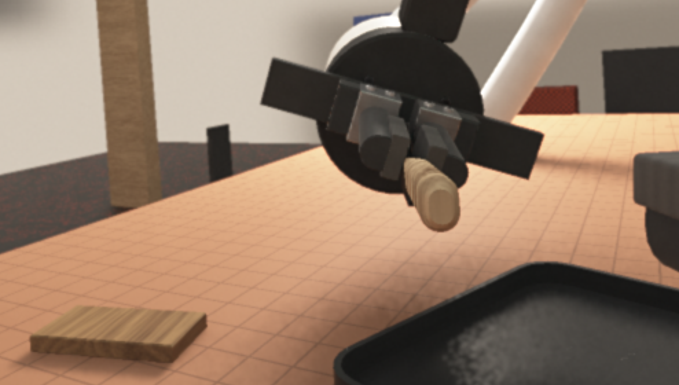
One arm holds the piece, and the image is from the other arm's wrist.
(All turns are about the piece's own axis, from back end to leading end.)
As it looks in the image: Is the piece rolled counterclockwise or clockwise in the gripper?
counterclockwise
